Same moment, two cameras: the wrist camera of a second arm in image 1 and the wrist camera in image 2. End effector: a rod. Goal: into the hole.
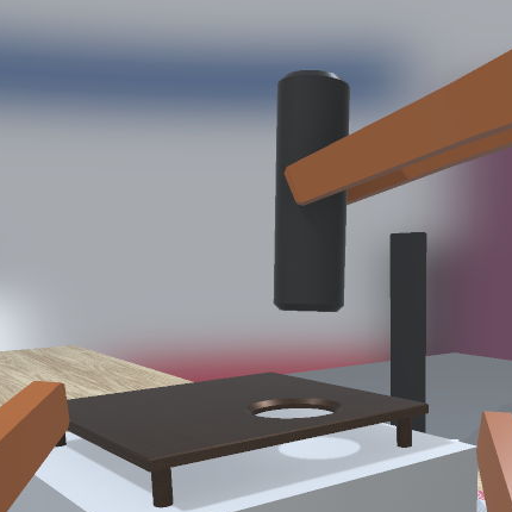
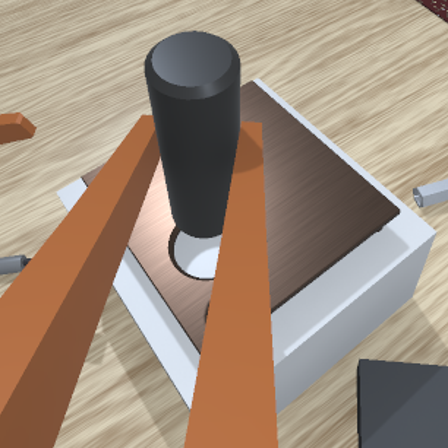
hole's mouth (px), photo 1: (294, 407)
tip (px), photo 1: (308, 311)
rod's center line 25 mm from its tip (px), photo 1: (310, 229)
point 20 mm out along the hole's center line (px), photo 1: (292, 344)
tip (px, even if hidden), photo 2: (205, 210)
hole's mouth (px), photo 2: (208, 242)
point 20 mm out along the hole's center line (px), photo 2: (201, 213)
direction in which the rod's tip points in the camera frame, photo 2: [-0.03, 0.63, 0.78]
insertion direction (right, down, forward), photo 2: [0.06, 0.66, 0.75]
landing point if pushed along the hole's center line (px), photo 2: (216, 254)
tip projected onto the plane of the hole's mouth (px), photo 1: (311, 405)

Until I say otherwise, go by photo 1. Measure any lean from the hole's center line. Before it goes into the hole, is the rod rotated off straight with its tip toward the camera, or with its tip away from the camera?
It's rotated with its tip toward the camera.

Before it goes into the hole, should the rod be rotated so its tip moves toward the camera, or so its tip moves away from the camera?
It should be rotated so its tip moves away from the camera.

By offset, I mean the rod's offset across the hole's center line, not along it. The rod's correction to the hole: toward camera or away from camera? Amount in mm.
Toward camera, 2.9 mm.

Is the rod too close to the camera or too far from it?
Too far

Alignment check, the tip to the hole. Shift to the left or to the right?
left
